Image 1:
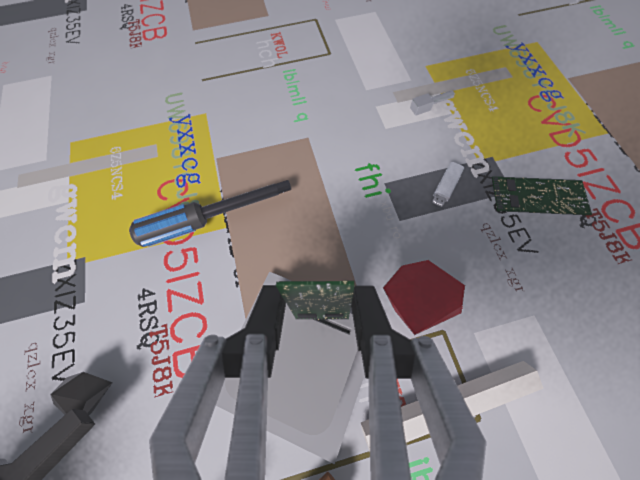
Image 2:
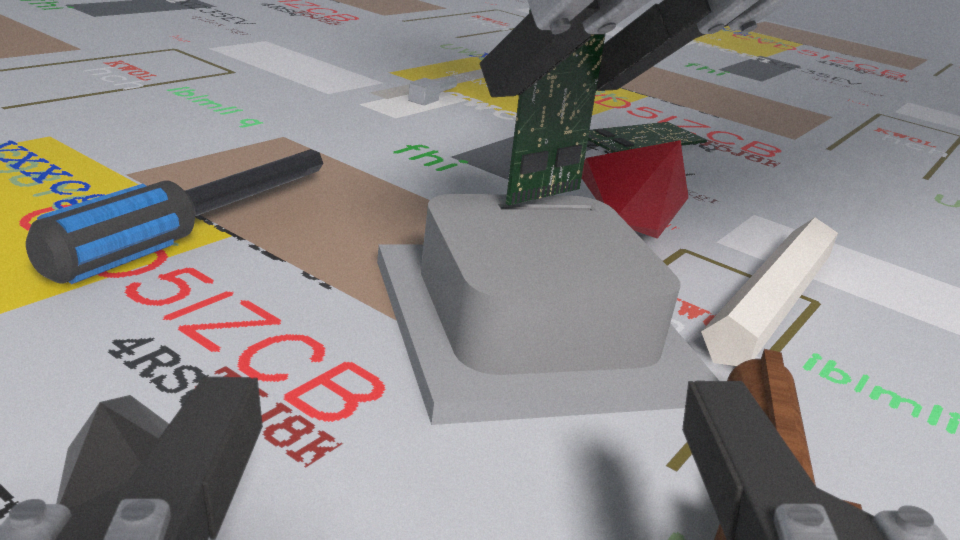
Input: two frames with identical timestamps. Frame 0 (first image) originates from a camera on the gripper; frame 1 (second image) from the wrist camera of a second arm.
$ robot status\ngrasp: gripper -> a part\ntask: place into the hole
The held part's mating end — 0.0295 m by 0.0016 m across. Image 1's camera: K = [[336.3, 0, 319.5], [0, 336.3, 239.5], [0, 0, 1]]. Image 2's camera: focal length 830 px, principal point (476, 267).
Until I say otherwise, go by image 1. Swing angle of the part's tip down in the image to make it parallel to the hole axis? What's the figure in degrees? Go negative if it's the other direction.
-0.8
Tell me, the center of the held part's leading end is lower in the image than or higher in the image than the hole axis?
Higher
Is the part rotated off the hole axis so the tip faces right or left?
Right
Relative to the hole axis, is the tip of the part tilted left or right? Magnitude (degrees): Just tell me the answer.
Right, 1.8°
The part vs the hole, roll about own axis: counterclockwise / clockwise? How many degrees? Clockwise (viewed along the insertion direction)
Counterclockwise, 22.3°
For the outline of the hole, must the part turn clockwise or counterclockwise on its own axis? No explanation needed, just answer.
Clockwise
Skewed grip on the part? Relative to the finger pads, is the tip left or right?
Right
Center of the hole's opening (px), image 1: (325, 320)
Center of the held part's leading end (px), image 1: (322, 317)
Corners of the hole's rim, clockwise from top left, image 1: (301, 308), (351, 329), (349, 333), (299, 312)
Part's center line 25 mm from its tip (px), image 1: (320, 308)
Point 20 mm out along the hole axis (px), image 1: (324, 314)
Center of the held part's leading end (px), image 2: (543, 196)
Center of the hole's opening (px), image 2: (547, 207)
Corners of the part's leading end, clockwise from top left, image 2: (505, 203), (576, 187), (579, 189), (508, 205)
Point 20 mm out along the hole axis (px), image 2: (558, 147)
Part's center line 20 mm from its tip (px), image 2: (552, 135)
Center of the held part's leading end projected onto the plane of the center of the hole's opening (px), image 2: (541, 206)
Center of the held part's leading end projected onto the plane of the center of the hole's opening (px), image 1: (322, 319)
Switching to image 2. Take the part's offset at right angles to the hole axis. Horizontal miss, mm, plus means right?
-1.8 mm
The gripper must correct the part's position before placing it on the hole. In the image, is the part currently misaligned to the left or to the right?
To the left
